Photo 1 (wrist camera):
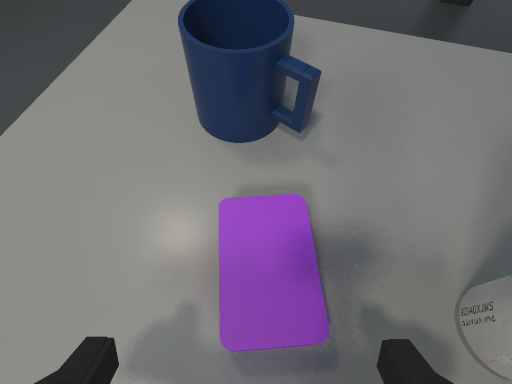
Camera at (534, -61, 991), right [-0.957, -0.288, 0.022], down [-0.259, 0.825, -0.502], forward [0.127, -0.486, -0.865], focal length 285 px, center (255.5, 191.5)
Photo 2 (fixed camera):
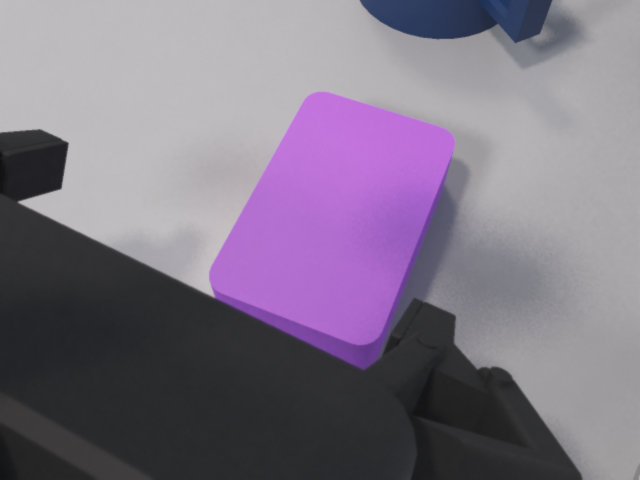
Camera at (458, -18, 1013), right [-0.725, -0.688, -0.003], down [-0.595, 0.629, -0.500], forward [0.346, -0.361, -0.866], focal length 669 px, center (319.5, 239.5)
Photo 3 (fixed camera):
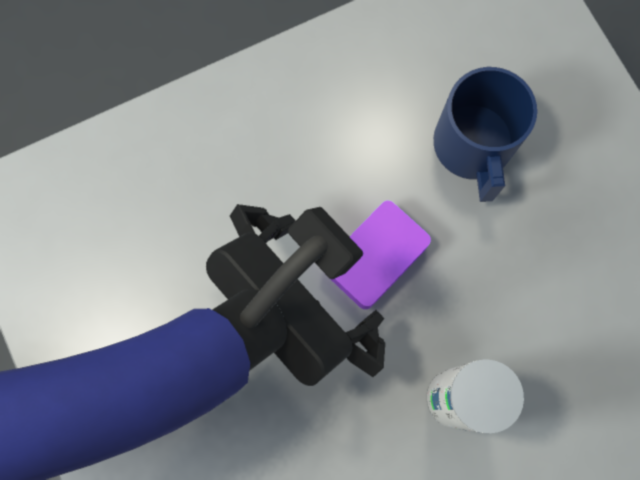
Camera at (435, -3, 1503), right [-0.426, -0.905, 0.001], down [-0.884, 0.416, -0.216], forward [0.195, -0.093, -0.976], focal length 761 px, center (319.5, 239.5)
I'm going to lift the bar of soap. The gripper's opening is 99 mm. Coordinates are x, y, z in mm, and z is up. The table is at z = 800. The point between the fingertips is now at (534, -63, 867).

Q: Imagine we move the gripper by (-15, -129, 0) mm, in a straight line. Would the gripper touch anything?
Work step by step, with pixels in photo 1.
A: Path of the gripper's tip: (248, 351) to (338, 121)
Height above the table: 67 mm to 67 mm
Nothing is in the way.
Answer: No

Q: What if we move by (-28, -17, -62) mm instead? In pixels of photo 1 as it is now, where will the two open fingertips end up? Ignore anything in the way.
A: (218, 336) and (387, 337)

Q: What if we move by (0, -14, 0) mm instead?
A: (136, 311) and (381, 313)

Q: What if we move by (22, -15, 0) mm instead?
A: (89, 294) and (329, 296)

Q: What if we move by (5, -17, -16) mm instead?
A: (141, 306) and (357, 308)

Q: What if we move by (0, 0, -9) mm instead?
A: (126, 351) and (369, 353)
